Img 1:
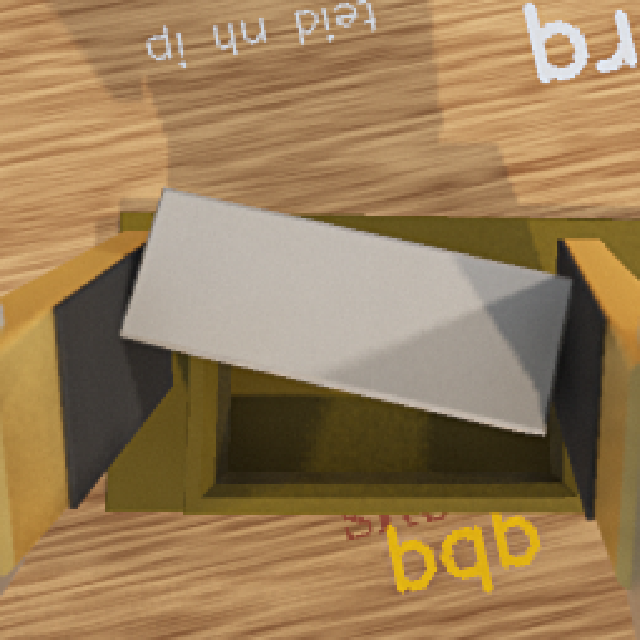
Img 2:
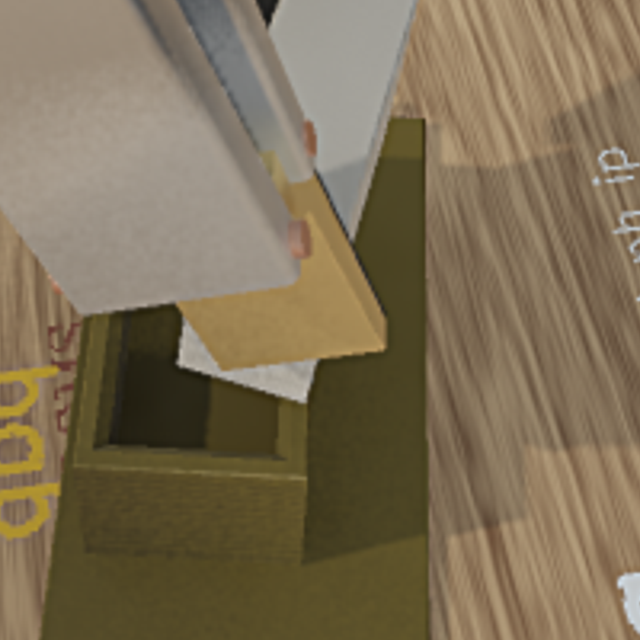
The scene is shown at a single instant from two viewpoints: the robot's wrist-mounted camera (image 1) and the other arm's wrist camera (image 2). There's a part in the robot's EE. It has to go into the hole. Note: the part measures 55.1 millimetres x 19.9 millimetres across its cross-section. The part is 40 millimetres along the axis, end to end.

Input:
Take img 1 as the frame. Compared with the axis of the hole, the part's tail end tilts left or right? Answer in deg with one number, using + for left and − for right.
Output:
3

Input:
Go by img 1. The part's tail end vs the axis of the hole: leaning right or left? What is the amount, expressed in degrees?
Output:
Left, 3°

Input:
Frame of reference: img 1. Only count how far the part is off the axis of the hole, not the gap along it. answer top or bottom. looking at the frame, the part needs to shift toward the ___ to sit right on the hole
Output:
bottom

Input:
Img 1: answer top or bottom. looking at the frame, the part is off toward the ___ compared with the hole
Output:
top

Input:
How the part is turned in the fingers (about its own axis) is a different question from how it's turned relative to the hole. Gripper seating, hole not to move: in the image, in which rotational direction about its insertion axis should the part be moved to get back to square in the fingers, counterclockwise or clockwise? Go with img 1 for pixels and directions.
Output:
Counterclockwise

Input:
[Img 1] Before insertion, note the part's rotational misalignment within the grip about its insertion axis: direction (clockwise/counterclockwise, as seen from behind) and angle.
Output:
Clockwise, 12°

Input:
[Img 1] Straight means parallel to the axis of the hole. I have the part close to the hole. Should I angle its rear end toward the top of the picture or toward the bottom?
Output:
Bottom

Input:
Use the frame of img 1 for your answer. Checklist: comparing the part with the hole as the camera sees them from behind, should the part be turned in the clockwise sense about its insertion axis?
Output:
No

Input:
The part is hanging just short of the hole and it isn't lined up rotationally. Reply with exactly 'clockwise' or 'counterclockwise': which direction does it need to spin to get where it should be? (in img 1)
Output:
counterclockwise

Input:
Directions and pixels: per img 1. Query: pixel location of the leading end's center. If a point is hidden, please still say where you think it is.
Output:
[371, 336]

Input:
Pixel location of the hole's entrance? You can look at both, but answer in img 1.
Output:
[392, 410]

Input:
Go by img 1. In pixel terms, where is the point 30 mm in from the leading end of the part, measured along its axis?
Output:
[354, 315]

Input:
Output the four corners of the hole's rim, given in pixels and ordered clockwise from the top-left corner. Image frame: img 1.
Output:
[217, 334], [564, 337], [566, 485], [211, 486]

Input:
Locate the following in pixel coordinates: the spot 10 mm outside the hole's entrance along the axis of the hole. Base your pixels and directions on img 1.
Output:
[392, 415]

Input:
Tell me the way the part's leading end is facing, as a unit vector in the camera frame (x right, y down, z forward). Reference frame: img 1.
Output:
[0.00, 0.22, 0.98]

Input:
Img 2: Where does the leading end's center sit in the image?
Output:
[287, 245]

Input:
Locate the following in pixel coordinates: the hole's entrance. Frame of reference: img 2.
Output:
[206, 271]

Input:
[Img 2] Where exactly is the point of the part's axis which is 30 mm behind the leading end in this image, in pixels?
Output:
[311, 125]

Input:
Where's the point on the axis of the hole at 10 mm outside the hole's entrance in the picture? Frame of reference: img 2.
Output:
[206, 236]

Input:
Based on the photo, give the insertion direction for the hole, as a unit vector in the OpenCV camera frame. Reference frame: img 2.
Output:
[-0.01, 0.65, 0.76]

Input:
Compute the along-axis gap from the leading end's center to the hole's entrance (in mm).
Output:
3.0 mm

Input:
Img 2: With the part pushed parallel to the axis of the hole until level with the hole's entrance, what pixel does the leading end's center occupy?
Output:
[286, 255]

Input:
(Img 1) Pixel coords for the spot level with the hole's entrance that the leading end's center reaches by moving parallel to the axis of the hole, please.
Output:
[371, 336]

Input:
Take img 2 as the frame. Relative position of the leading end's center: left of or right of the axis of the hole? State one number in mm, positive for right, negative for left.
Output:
12.9

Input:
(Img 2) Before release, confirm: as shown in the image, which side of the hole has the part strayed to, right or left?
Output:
Right
